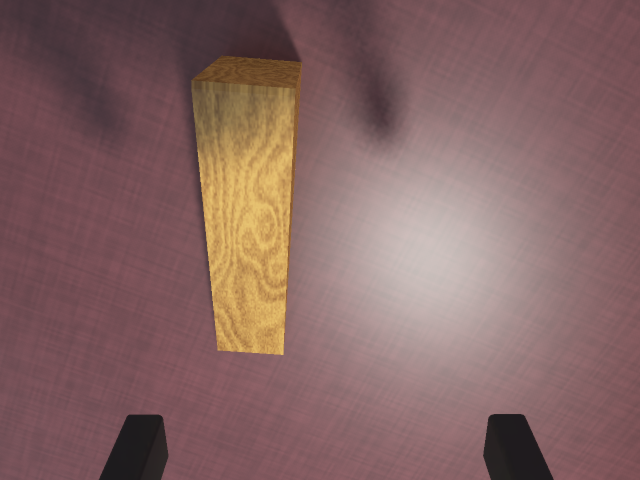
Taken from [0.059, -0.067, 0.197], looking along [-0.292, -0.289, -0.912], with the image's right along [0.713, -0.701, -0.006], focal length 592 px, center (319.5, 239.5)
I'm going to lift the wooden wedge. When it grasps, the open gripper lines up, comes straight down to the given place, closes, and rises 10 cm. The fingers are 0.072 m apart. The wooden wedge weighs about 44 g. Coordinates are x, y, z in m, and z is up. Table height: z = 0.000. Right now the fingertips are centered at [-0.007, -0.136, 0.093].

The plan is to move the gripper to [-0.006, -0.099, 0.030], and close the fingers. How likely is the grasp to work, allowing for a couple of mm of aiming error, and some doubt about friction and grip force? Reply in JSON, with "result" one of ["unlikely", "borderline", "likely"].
{"result": "likely"}
